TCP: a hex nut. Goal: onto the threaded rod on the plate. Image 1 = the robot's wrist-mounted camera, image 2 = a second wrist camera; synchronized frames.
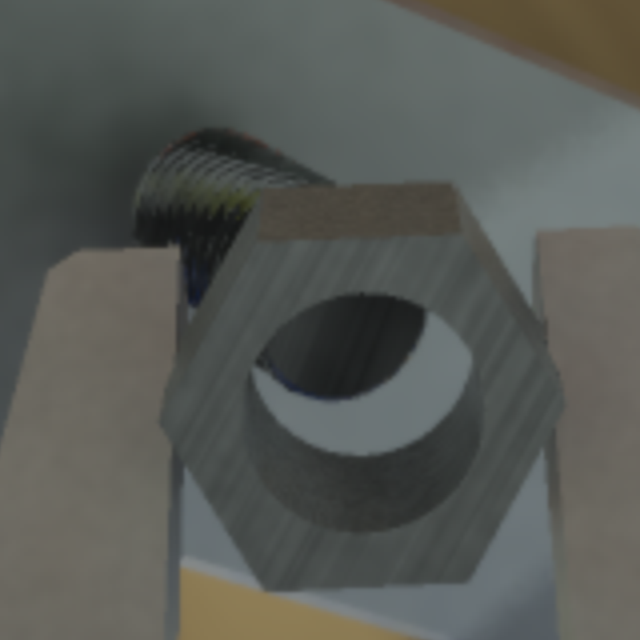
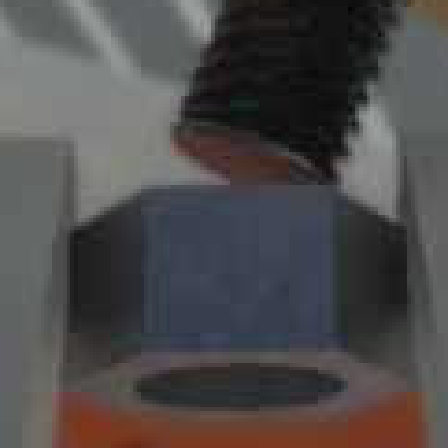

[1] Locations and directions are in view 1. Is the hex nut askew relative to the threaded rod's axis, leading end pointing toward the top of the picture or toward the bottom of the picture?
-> Up
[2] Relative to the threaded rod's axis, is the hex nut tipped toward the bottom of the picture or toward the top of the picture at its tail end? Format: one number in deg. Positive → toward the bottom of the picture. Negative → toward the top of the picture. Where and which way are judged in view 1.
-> 3
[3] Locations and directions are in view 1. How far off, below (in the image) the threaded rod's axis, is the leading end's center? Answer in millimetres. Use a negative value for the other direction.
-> 0.7
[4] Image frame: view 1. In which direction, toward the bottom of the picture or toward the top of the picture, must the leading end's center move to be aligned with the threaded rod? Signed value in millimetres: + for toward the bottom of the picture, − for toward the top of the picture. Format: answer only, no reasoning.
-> -0.7
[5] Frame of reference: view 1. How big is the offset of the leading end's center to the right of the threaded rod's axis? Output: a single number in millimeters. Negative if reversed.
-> -0.5
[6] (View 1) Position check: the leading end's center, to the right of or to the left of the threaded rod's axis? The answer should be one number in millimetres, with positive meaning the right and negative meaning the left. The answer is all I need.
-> -0.5
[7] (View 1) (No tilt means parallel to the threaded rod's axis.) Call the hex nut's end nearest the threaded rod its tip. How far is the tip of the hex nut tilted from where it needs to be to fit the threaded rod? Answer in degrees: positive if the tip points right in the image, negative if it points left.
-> +22°
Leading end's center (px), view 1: (361, 344)
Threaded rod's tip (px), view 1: (346, 306)
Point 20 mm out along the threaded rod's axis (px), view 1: (577, 468)
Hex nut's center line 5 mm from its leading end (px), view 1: (363, 394)
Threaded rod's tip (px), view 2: (249, 169)
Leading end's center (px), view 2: (237, 227)
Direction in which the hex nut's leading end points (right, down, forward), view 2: [-0.01, -0.91, 0.42]
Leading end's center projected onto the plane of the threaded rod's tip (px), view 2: (260, 168)
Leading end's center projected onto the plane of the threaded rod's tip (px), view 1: (335, 325)
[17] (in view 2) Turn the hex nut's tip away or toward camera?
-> toward
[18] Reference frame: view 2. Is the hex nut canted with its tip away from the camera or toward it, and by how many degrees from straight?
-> Tip away from the camera, 5°
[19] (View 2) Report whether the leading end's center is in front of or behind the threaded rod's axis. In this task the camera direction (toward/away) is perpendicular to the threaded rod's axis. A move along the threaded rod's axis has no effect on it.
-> In front
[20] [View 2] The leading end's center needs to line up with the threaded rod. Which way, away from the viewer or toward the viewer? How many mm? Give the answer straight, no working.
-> 0.7 mm away
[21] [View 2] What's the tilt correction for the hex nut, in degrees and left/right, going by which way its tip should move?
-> 21° right
